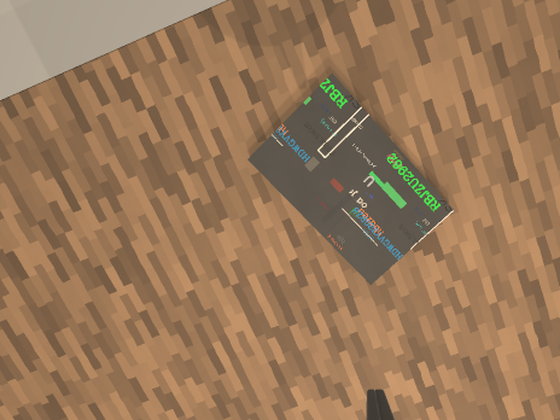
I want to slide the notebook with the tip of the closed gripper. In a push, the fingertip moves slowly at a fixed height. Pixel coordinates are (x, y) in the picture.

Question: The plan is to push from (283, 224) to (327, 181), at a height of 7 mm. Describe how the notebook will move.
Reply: It slides, and turns clockwise by about 15° (seen from above).
